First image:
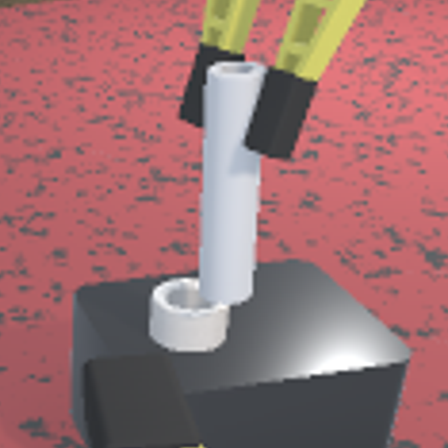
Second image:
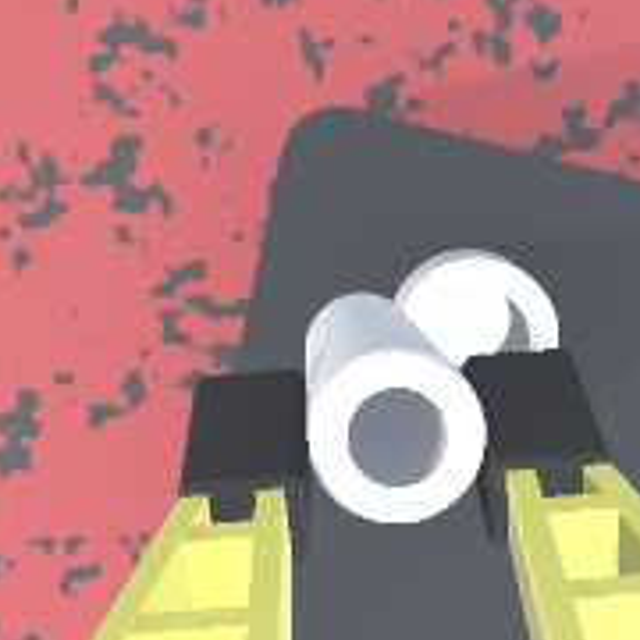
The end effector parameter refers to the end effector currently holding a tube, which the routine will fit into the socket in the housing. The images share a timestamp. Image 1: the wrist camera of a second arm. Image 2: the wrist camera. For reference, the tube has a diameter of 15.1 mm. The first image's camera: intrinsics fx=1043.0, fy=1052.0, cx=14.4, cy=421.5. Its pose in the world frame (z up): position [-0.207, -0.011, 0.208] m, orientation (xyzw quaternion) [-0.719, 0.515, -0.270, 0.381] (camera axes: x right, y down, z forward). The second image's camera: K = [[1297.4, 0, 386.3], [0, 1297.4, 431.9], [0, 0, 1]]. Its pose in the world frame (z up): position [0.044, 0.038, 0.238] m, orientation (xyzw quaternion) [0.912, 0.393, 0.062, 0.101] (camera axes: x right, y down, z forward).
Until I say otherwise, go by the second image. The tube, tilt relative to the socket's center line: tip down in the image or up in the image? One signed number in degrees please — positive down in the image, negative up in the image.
3.1
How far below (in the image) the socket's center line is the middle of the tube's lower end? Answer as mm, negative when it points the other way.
-0.5
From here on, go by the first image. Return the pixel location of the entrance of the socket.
(191, 295)
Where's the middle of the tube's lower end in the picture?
(225, 291)
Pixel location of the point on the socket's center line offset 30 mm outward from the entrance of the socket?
(200, 201)
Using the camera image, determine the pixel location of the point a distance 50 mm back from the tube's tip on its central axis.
(234, 118)
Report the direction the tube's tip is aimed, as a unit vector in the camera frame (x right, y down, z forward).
[0.07, 0.83, 0.56]
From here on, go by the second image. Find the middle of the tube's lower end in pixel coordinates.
(362, 350)
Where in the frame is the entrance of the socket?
(475, 342)
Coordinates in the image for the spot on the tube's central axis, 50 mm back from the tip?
(387, 413)
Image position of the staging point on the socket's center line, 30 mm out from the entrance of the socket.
(501, 385)
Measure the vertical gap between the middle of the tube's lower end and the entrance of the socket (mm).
8.7 mm
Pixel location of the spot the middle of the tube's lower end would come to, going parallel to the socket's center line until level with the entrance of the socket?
(361, 339)
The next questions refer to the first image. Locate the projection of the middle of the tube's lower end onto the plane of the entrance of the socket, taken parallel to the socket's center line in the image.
(221, 318)
